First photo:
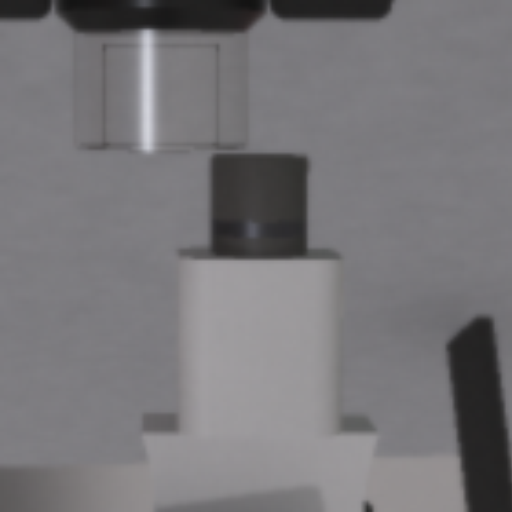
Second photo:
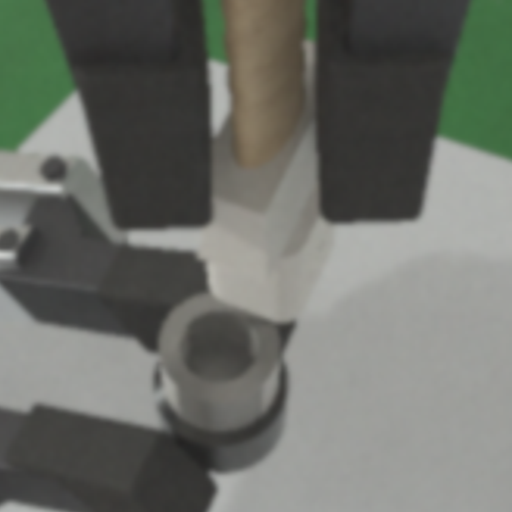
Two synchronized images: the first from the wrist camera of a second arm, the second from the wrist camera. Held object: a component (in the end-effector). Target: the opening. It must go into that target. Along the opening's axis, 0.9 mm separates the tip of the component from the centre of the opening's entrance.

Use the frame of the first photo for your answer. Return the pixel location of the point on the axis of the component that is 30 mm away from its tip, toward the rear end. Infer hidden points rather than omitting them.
[256, 493]
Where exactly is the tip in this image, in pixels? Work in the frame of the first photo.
[259, 154]
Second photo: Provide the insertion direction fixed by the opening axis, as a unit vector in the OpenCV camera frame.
[0.00, 0.42, 0.91]
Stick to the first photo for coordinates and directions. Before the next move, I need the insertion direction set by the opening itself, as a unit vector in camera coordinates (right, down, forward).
[0.00, -1.00, -0.08]
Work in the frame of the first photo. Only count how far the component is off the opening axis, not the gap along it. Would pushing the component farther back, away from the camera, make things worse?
Yes
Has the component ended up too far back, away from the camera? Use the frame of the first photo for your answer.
Yes
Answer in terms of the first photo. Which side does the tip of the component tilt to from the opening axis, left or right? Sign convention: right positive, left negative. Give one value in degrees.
0
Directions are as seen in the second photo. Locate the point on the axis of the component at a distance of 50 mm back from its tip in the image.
[266, 32]
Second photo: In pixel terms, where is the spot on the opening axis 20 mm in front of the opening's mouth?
[215, 269]
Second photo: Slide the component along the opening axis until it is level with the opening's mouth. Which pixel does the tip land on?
[273, 299]
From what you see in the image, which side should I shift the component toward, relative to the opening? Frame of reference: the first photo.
The left
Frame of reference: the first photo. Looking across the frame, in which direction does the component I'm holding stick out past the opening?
To the right.
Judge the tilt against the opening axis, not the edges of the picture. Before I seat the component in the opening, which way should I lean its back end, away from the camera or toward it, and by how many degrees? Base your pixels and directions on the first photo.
Away from the camera, by 2 degrees.
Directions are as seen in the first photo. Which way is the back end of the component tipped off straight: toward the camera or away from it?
The back end is tipped toward the camera.
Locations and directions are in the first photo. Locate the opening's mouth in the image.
[160, 146]
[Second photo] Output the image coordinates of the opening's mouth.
[219, 346]
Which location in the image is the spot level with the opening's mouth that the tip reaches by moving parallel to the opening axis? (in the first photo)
[259, 144]
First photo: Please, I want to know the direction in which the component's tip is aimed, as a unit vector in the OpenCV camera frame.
[0.00, -1.00, -0.04]
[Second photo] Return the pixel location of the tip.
[273, 295]
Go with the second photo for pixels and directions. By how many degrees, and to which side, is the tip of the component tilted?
2° to the right
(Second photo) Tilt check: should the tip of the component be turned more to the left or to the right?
left
